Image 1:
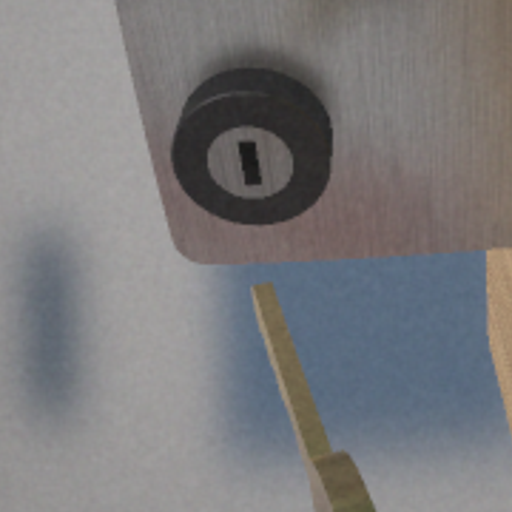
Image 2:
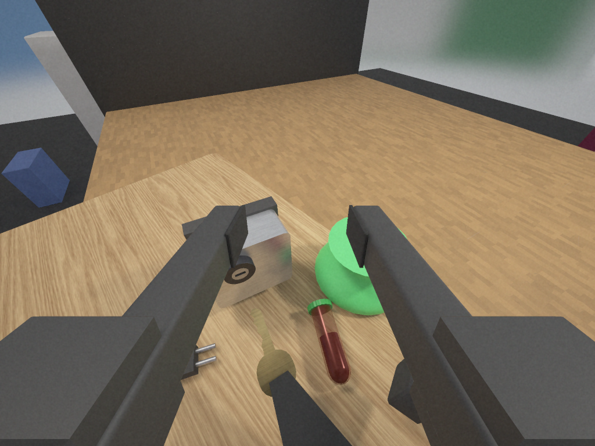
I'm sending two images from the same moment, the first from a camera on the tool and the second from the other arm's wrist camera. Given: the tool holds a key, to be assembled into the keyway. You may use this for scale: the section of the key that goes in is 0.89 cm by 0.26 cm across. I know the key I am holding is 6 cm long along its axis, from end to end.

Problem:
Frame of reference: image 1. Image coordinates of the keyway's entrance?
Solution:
[250, 163]
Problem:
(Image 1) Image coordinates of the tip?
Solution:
[261, 293]
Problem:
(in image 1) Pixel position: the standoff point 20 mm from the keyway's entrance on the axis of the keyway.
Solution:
[236, 237]
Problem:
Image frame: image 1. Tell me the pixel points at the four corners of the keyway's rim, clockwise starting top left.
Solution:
[237, 141], [255, 140], [262, 184], [245, 185]
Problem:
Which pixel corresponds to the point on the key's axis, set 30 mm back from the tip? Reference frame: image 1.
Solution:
[318, 462]
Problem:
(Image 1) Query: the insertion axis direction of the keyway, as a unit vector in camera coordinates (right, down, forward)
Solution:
[-0.01, -0.50, 0.86]
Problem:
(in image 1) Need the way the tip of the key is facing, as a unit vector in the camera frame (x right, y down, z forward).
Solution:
[-0.31, -0.47, 0.83]
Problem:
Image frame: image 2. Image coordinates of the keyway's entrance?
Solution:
[240, 273]
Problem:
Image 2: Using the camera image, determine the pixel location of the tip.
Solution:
[253, 309]
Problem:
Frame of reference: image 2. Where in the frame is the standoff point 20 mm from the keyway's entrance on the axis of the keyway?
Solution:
[247, 292]
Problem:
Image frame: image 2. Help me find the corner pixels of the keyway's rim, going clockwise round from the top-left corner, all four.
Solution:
[234, 275], [245, 270], [245, 272], [235, 277]
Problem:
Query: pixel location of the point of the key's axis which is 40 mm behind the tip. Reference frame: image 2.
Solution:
[272, 362]
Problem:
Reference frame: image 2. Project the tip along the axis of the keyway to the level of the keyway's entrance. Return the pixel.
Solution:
[241, 277]
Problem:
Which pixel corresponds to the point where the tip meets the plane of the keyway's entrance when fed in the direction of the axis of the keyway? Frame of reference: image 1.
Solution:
[279, 160]
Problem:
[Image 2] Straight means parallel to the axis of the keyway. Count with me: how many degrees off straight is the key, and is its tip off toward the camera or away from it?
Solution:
17 degrees, toward the camera.
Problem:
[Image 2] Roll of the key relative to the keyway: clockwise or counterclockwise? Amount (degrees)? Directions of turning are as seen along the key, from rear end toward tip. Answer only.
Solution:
clockwise, 2°
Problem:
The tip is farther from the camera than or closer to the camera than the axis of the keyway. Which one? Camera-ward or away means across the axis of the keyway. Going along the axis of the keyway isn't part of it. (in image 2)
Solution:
farther
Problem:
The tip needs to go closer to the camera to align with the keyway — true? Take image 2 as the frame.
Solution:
yes
